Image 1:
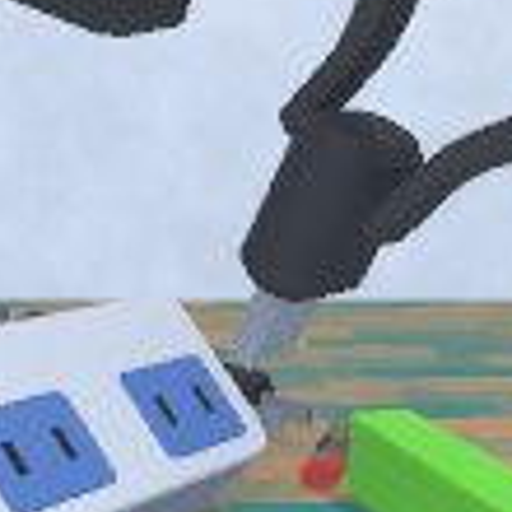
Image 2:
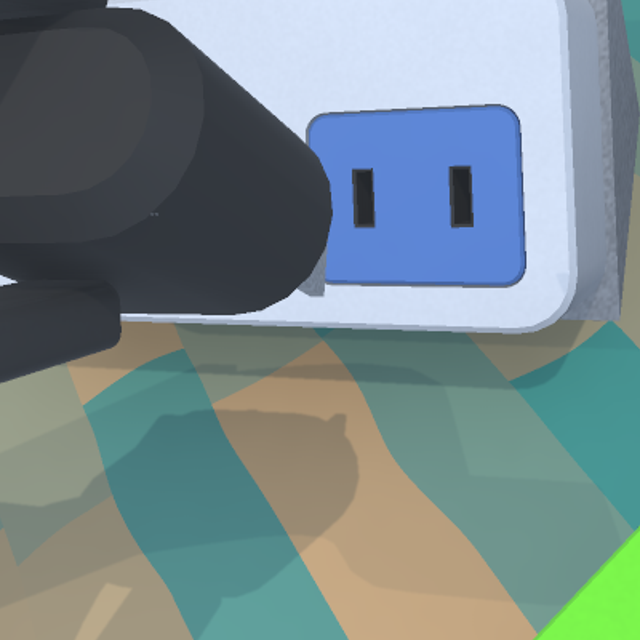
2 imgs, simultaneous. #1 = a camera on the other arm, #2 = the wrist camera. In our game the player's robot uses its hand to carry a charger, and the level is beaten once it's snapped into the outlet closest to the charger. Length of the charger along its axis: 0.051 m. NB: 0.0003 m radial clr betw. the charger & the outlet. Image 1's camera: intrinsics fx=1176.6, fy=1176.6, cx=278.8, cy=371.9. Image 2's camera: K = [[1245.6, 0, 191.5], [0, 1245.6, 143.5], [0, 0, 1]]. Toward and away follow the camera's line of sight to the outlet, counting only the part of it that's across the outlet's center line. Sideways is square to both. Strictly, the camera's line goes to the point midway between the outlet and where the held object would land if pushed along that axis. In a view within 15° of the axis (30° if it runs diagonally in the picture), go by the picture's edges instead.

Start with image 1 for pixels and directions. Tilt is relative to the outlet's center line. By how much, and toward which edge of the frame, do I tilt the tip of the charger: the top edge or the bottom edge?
17.6° toward the top edge
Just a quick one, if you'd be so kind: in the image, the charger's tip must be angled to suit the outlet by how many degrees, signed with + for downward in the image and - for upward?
-17.6°
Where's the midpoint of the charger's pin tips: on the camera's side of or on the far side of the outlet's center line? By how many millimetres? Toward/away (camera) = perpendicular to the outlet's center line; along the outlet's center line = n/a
9 mm to the camera's side
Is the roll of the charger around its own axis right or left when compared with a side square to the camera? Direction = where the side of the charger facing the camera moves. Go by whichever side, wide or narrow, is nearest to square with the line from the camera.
left
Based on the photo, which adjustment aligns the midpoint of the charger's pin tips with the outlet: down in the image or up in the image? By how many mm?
3 mm up
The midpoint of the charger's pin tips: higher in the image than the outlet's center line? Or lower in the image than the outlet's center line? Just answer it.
lower
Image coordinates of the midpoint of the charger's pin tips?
(257, 357)
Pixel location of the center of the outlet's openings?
(185, 404)
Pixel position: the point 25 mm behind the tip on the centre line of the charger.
(309, 251)
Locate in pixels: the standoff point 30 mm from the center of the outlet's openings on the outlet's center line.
(267, 324)
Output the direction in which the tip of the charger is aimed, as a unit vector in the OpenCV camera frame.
[-0.40, 0.80, 0.45]
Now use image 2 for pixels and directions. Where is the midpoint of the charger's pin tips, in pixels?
(265, 268)
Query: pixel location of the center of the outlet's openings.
(411, 197)
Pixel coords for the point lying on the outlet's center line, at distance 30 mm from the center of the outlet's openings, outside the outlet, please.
(327, 213)
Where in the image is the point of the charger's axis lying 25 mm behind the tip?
(162, 208)
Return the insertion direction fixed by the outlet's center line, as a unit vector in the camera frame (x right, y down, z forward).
[0.45, -0.02, 0.89]
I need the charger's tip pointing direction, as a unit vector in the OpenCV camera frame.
[0.43, 0.31, 0.85]
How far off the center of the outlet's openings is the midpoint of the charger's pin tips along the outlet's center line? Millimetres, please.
29 mm
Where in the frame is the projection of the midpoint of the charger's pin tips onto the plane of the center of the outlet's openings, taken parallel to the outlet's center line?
(354, 245)
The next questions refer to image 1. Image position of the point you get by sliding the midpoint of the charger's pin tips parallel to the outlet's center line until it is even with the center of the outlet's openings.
(176, 434)
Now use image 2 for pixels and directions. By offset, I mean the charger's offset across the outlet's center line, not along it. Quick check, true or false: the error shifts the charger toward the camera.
False
